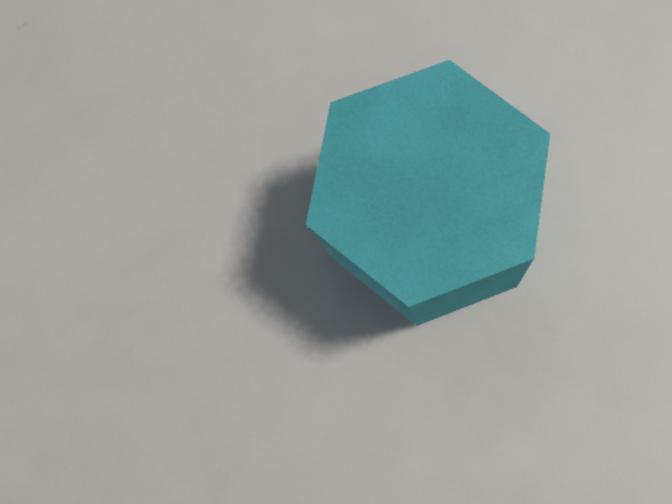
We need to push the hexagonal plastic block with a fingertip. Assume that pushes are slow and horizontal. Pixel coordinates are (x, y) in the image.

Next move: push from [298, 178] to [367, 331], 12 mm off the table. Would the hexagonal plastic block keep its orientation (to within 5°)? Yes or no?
No
